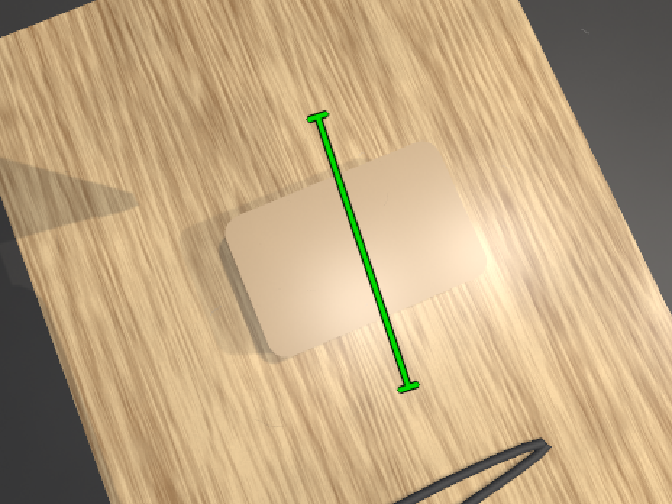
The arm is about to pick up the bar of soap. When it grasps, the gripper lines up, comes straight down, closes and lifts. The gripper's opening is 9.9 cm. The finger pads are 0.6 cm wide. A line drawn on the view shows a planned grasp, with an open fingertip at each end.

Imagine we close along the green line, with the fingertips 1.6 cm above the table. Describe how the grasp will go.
It's held firmly, and lifts cleanly.
